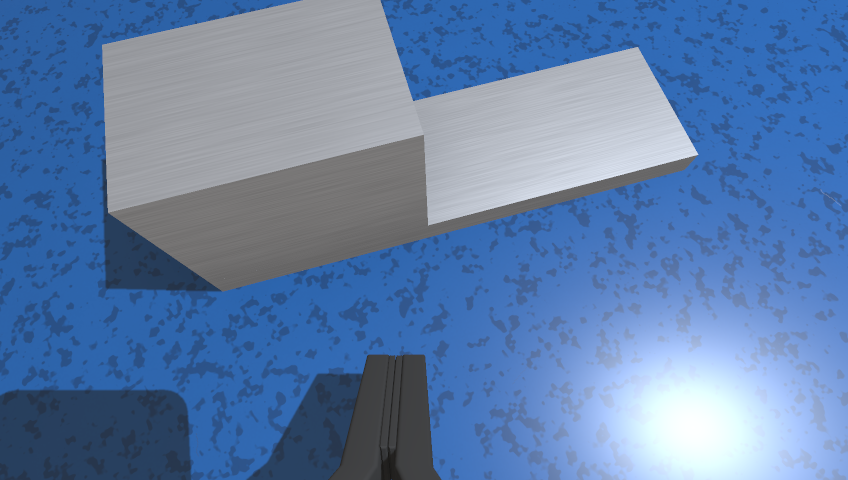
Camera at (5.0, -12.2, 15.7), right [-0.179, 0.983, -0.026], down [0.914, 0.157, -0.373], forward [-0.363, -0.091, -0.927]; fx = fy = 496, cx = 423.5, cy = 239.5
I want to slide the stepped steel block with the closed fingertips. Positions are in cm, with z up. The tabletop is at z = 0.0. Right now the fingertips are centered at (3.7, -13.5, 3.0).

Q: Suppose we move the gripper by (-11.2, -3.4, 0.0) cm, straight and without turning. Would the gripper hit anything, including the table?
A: Yes.

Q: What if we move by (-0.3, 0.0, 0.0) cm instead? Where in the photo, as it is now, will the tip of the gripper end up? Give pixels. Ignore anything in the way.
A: (399, 361)

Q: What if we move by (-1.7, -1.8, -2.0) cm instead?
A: (355, 315)

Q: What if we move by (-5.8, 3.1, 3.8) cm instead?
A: (580, 105)
